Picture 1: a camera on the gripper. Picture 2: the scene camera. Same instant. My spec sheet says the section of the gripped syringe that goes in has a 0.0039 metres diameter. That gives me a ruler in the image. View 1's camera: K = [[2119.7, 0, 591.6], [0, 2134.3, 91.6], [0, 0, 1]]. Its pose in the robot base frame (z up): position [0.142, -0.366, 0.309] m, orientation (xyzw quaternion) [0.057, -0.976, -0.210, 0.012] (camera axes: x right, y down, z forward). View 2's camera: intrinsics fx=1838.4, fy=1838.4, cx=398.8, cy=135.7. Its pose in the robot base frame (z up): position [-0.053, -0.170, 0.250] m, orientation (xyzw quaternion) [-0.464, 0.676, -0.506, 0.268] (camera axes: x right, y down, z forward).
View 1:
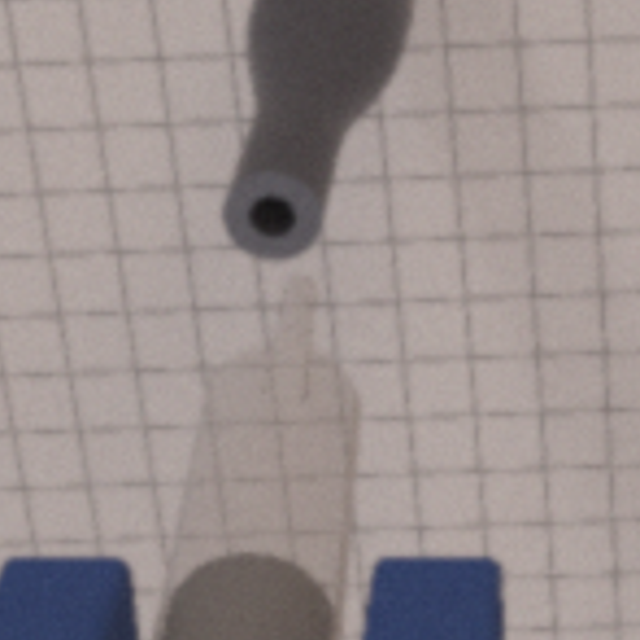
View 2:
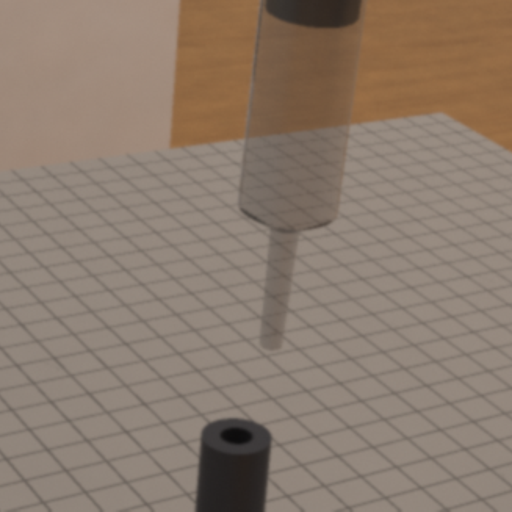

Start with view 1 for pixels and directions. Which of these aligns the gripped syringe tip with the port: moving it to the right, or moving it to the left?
Left
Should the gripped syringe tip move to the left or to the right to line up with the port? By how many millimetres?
Left, 4 mm
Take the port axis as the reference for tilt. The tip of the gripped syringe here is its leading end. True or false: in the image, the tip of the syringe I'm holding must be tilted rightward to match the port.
True
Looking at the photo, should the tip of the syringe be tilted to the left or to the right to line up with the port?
To the right.
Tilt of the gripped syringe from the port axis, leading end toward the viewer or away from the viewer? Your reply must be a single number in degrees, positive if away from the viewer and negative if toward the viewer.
+1
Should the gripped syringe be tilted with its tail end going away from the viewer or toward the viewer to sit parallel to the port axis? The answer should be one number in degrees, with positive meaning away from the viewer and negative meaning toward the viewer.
+1
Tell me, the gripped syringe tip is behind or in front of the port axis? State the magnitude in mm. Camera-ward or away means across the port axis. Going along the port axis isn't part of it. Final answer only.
In front, 3 mm
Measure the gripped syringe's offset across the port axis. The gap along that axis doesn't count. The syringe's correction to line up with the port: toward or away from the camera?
Away
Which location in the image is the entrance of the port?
(272, 216)
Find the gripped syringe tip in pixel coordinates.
(299, 287)
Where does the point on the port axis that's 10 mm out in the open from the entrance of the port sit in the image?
(258, 264)
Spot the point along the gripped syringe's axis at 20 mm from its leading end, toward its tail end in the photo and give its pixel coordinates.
(282, 403)
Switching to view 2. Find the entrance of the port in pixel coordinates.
(236, 435)
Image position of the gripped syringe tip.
(270, 344)
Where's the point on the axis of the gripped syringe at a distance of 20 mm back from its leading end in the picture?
(286, 216)
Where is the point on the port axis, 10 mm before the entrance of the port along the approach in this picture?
(241, 374)
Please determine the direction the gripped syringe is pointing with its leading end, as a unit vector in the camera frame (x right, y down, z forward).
[-0.14, 0.91, 0.38]
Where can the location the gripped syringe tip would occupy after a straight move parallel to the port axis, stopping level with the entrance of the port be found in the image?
(260, 450)
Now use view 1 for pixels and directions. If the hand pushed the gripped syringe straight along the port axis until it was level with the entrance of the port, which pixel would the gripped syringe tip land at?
(320, 205)
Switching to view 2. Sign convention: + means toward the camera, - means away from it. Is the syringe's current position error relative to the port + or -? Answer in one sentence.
The error is +.
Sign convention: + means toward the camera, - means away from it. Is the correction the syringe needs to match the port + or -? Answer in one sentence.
The correction is -.
